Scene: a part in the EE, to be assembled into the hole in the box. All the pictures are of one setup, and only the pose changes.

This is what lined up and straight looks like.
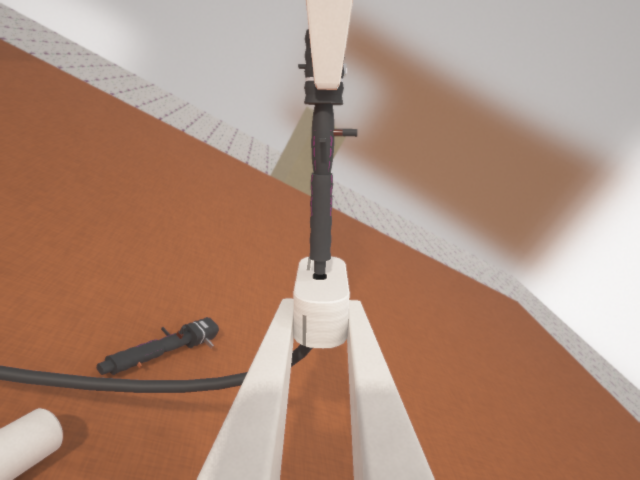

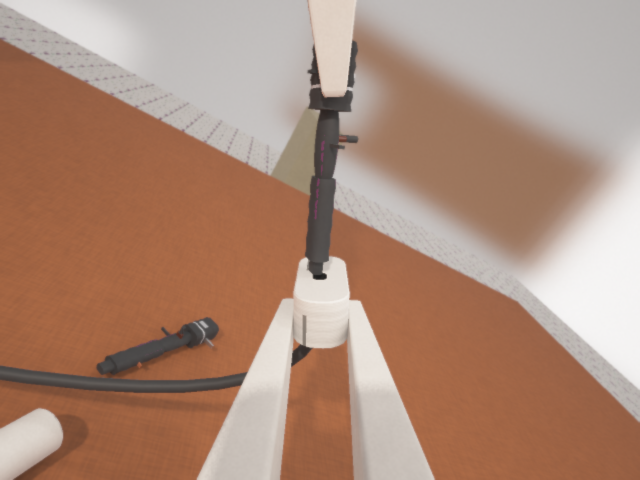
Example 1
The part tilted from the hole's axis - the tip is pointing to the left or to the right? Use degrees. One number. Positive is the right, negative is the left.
-3.6
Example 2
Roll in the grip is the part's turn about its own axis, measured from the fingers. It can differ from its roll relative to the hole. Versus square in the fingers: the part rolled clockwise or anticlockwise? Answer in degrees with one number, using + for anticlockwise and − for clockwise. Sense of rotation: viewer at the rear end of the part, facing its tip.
22.8
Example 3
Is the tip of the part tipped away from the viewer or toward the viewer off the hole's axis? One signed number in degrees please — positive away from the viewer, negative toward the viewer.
0.2
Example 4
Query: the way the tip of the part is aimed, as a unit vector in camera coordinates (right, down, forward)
[-0.08, 0.96, 0.28]

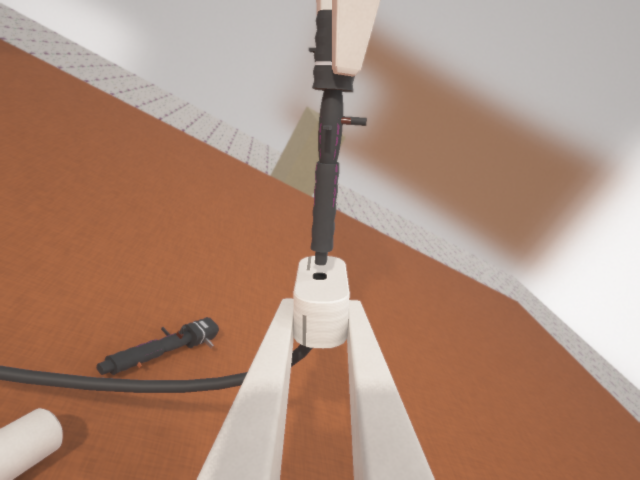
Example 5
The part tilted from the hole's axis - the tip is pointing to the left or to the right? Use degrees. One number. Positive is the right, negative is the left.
-2.5
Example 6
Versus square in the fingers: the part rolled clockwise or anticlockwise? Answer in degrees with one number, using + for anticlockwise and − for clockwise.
-18.6
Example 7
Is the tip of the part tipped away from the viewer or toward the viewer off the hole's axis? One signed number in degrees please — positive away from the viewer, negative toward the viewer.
1.8
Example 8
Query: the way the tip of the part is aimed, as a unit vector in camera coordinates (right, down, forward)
[-0.07, 0.95, 0.31]

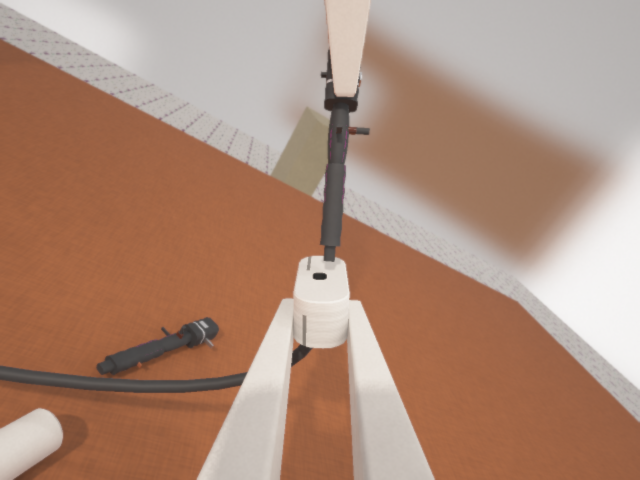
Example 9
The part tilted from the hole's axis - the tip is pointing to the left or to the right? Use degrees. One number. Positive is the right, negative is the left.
-2.8
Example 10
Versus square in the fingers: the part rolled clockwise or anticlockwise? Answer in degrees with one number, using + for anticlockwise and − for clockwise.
-0.7
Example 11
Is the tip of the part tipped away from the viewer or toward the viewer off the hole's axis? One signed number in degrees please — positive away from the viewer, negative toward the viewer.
-16.1
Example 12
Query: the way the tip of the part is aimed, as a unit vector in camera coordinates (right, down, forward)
[-0.08, 1.00, 0.01]

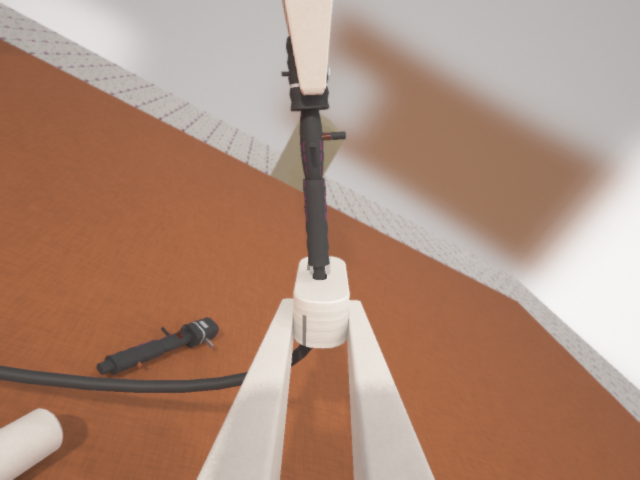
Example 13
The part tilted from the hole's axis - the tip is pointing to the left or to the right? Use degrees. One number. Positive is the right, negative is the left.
4.4
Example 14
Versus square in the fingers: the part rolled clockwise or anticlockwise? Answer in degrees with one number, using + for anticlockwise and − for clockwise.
0.0
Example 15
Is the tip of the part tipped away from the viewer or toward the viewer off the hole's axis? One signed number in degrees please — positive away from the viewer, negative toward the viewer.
-1.0
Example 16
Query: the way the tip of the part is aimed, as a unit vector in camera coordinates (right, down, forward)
[0.05, 0.96, 0.26]

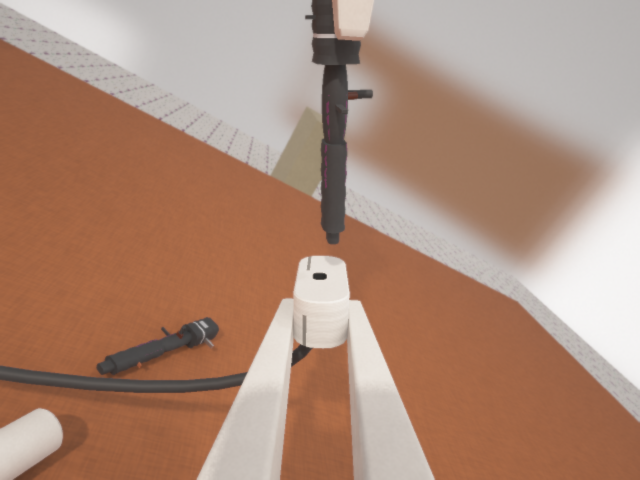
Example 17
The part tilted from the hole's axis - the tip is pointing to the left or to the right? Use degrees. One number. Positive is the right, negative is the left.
1.0
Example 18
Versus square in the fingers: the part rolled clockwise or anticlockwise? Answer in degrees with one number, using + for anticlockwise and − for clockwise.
-0.4
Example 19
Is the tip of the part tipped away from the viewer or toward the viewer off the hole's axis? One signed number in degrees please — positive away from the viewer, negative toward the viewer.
13.3
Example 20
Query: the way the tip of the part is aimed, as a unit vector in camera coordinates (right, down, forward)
[0.00, 0.87, 0.49]

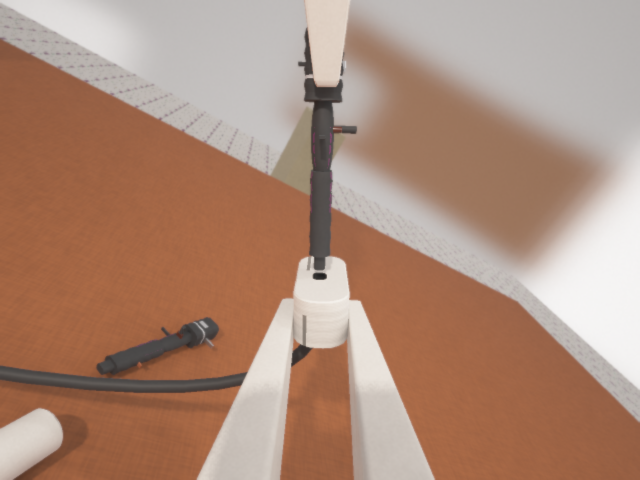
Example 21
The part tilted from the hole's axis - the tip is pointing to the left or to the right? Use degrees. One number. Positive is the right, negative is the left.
0.0
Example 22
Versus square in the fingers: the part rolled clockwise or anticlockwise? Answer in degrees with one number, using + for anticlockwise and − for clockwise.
0.0
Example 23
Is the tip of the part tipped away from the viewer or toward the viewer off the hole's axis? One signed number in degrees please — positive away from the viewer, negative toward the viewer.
0.0
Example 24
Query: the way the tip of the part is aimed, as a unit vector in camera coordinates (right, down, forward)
[-0.02, 0.96, 0.28]

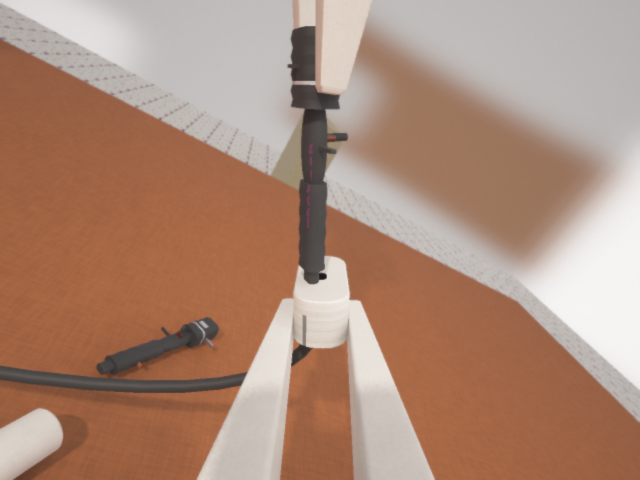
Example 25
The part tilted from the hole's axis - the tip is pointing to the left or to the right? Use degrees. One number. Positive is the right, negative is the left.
-0.4
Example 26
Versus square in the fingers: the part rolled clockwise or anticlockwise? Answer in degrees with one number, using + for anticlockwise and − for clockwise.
8.8
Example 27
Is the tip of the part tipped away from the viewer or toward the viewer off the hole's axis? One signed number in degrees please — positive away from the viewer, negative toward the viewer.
5.4
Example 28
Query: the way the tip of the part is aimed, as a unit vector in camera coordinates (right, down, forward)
[-0.03, 0.93, 0.37]
